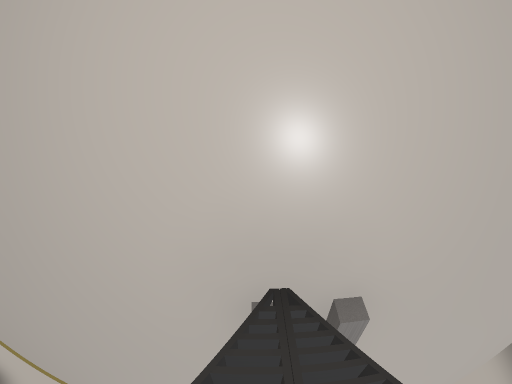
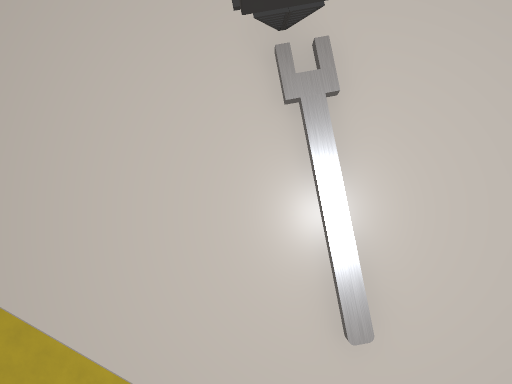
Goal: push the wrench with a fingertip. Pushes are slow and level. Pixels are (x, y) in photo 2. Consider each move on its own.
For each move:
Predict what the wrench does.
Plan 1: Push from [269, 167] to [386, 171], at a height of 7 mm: It slides, and turns clockwise by about 20° (seen from above).
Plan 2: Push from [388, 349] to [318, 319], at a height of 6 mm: It slides, and turns clockwise by about 15° (seen from above).
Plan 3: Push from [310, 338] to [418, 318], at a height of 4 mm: It slides, and turns counterclockwise by about 20° (seen from above).
